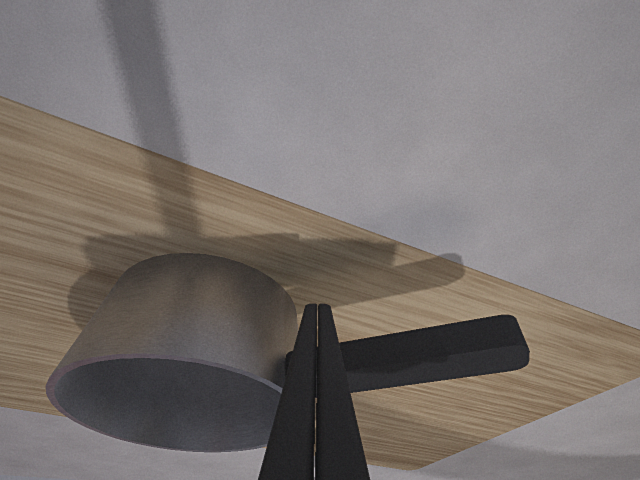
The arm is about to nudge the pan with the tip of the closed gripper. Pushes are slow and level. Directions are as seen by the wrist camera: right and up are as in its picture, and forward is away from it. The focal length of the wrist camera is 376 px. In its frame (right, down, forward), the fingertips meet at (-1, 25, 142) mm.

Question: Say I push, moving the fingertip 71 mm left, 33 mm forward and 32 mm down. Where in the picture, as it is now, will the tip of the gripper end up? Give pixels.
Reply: (165, 362)

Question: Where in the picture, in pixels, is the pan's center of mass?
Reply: (210, 346)

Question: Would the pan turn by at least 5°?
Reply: Yes.

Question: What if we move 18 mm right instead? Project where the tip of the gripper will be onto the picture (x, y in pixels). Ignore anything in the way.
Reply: (366, 306)

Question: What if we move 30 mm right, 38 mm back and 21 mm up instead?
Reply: (424, 255)
